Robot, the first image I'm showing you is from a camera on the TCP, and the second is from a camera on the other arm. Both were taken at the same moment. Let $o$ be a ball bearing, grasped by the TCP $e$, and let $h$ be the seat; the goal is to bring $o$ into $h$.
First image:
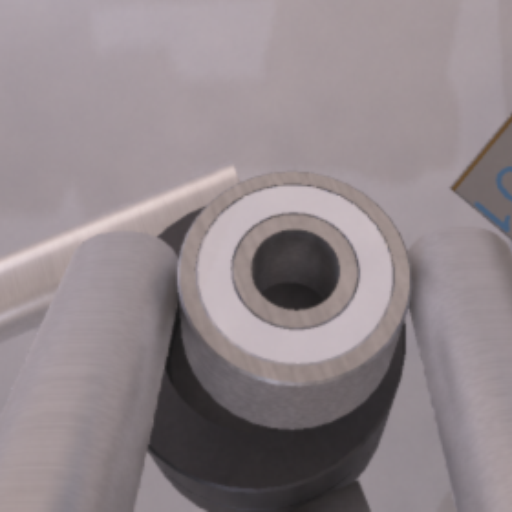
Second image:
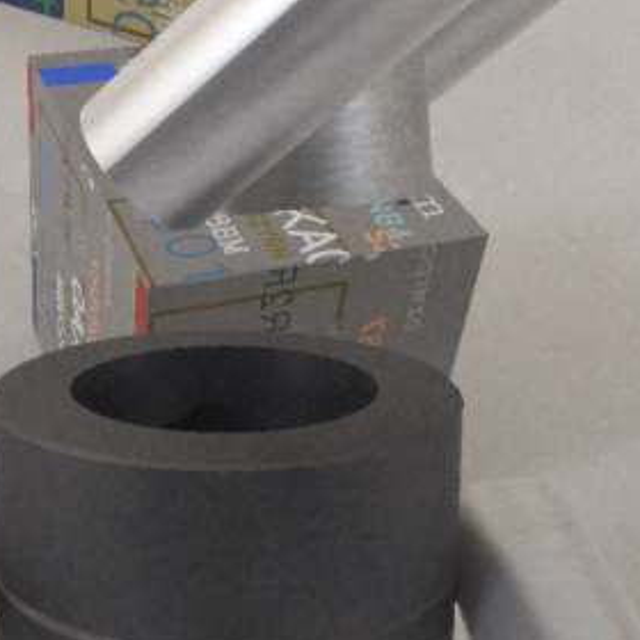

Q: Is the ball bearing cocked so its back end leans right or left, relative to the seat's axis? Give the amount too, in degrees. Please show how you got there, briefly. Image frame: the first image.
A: Leading end at (289, 319)
10 mm back along its center line: (294, 280)
If it were straight, that would be at (288, 290)
The difference has a component of 6.3 px right
At about 9.01 px/mm, that's 6.3 / 9.01 = 0.7 mm
Its back end leans asin(0.7 / 10) = 4° that way, so its leading end points left
Answer: Right, 4°
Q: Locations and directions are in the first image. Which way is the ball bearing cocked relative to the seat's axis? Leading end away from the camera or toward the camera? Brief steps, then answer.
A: If it were straight, the ball bearing would be seen about 18° from end-on
It's seen about 25° from end-on
Its back end leans 25 - 18 = 7° away from the camera, so its leading end points toward the camera
Answer: Toward
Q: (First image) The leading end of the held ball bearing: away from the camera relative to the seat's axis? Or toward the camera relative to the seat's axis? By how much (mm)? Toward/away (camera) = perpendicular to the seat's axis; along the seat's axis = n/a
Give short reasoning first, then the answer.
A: The first image: leading end at (289, 319), seat at (257, 329)
The second image: leading end at (282, 205), seat at (224, 383)
Let g be the gap along the axis, d the offset away from the first image's camera, and s the offset to the right in the first image
s ≈ 4.2 mm
In the first image it looks 0.6 mm out along the axis: 0.3 g + 0.95 d - 0.05 s = 0.6
In the second image it looks 15.2 mm out along the axis: 0.96 g + 0.08 d + 0.27 s = 15.2
Solving: g = 15.0 mm, d = -3.9 mm
Answer: Toward, 3.9 mm
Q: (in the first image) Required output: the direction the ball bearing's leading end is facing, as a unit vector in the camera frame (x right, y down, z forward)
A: [-0.06, 0.65, 0.76]
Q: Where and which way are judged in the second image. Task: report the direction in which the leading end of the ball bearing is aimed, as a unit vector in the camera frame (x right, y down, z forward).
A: [0.09, 0.99, 0.10]
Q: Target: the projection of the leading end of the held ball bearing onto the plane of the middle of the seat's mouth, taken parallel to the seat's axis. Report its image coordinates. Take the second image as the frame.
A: (280, 374)
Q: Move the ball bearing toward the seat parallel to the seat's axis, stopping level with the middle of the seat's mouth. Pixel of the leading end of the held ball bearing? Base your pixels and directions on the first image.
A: (290, 355)
